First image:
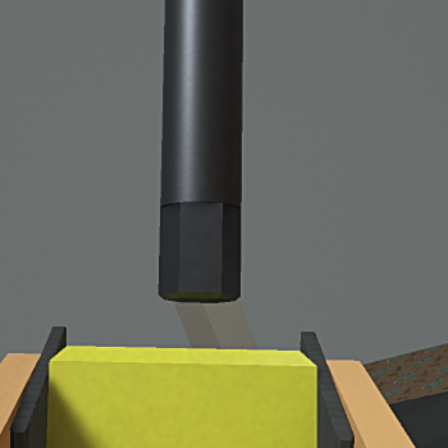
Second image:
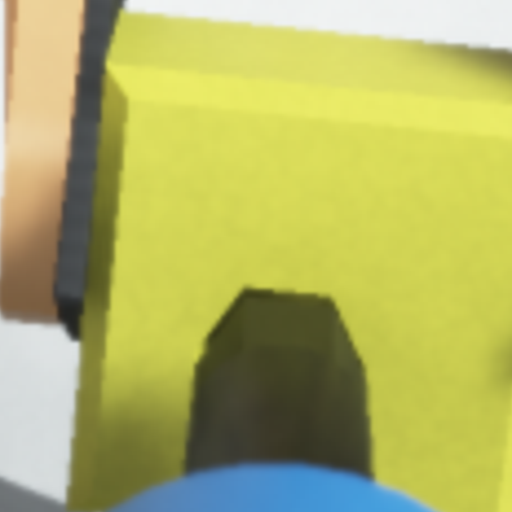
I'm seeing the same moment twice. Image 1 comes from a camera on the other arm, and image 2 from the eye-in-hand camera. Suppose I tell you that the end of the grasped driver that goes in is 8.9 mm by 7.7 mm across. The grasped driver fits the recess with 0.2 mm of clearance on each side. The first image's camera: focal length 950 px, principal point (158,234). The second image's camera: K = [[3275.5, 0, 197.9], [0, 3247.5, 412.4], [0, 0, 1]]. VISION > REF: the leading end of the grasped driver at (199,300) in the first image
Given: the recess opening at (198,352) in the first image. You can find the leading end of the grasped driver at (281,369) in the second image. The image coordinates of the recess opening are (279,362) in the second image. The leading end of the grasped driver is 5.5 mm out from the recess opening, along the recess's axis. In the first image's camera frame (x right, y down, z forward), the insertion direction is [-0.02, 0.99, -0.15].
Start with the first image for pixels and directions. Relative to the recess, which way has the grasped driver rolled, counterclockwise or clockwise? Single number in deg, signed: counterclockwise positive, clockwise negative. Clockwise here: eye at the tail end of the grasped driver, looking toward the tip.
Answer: 0
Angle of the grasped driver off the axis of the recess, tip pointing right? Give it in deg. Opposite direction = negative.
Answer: 0
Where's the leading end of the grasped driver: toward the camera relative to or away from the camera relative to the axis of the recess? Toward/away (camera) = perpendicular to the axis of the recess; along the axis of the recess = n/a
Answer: toward
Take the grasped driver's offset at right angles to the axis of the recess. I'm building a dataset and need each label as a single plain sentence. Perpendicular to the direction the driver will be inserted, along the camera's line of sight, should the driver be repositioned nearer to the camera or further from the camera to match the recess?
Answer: It should be repositioned further from the camera.
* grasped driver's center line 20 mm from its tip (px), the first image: (202,119)
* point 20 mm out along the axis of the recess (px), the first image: (200,171)
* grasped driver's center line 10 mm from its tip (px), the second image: (279,431)
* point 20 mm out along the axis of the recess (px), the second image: (276,488)
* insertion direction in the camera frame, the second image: [0.03, -0.31, 0.95]
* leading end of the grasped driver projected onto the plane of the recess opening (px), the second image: (281,338)
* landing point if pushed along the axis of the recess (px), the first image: (198,352)
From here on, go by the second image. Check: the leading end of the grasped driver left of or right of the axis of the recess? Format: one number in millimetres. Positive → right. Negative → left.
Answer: 0
